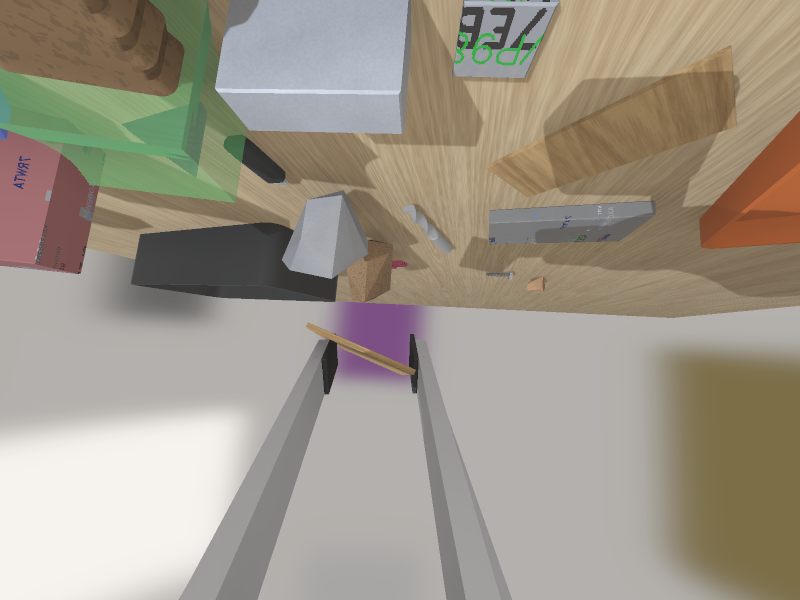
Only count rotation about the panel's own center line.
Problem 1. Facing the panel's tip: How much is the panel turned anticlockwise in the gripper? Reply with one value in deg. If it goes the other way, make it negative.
23
